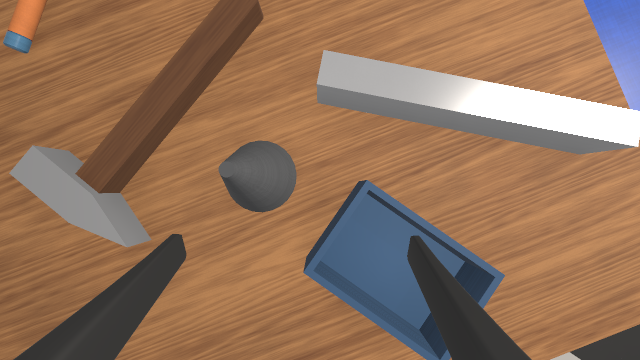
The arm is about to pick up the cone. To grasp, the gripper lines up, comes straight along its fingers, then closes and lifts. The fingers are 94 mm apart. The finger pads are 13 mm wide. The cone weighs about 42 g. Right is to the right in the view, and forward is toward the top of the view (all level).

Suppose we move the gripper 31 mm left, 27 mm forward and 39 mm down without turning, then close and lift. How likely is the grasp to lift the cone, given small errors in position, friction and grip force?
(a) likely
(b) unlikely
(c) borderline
a
